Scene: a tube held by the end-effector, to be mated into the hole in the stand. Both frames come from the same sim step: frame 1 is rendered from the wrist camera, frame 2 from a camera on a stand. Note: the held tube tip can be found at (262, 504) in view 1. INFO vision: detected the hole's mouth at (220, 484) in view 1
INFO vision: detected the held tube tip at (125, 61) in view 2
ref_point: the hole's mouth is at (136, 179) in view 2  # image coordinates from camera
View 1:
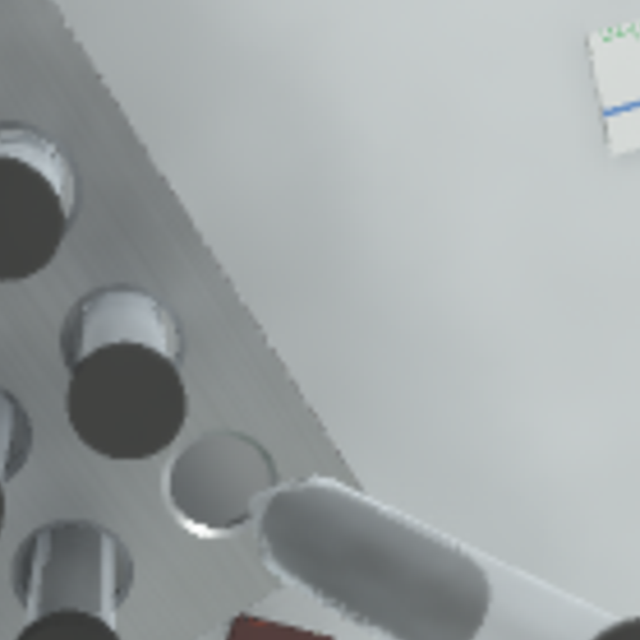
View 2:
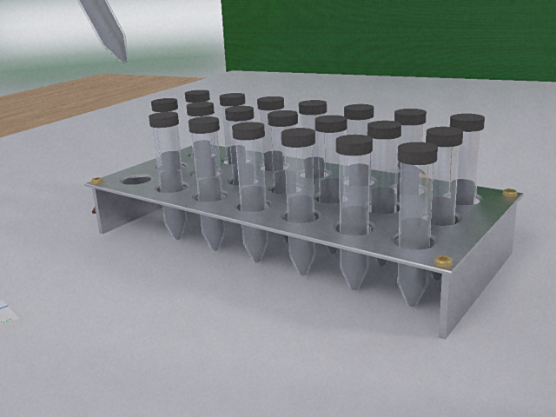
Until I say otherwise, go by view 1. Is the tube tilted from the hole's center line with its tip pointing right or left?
Left
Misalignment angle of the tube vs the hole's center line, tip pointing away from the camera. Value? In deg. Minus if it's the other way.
-4
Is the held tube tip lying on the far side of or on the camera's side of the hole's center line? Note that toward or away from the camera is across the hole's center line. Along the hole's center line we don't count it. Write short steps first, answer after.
View 1: tip at (262, 504), hole at (220, 484)
View 2: tip at (125, 61), hole at (136, 179)
Let g be the gap along the axis, d the offset away from view 1's camera, and s the offset to the right in view 1
s ≈ 5.0 mm
In view 1 it looks 3.7 mm out along the axis: 0.31 g + 0.95 d - 0.03 s = 3.7
In view 2 it looks 62.3 mm out along the axis: 0.95 g + 0.28 d - 0.11 s = 62.3
Solving: g = 71.9 mm, d = -19.4 mm
Answer: Camera's side
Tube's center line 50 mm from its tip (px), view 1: (492, 631)
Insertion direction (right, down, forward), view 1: [-0.32, -0.31, 0.90]
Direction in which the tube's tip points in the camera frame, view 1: [-0.64, -0.25, 0.72]
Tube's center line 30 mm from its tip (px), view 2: (96, 8)
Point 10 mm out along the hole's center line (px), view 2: (134, 163)
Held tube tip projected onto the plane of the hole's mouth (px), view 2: (142, 188)
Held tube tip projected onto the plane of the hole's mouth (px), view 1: (220, 375)
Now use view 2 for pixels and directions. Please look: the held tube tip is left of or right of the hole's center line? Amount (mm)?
Right, 2.7 mm
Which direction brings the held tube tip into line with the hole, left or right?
Left
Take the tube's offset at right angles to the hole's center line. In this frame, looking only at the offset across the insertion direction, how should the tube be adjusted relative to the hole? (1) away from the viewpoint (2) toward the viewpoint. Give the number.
1
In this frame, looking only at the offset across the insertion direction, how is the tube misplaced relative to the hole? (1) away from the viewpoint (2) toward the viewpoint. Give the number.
2
